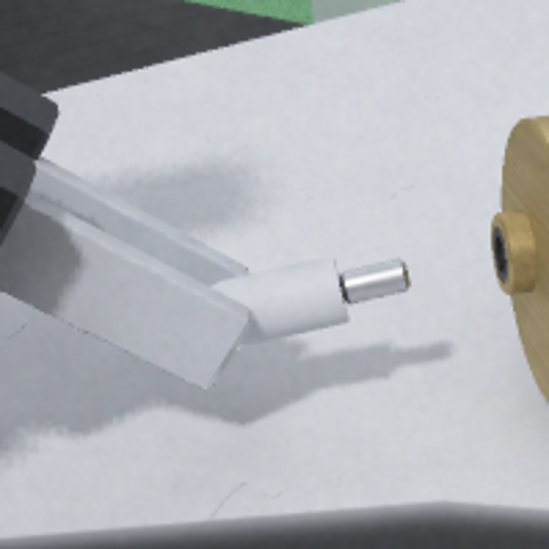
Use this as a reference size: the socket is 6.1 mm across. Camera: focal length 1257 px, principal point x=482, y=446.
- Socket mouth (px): x=500, y=254
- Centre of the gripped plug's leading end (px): x=407, y=273
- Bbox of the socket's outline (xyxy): [495, 236, 504, 272]
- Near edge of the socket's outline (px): x=504, y=254
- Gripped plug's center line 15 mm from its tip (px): x=317, y=294
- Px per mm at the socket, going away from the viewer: 1.3
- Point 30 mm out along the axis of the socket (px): x=319, y=279
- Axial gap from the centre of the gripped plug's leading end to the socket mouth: 16.0 mm
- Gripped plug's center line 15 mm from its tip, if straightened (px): x=315, y=287
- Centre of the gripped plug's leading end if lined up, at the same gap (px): x=405, y=267
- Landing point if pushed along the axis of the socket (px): x=503, y=260
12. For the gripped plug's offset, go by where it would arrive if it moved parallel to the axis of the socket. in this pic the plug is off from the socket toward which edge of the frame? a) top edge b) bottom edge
b
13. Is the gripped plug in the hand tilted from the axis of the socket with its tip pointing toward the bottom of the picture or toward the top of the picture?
Up
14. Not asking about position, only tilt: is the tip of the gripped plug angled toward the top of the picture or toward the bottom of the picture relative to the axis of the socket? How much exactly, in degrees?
5° up
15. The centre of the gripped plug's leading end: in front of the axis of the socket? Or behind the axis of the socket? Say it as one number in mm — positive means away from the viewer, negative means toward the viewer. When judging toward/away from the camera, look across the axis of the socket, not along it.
-2.1
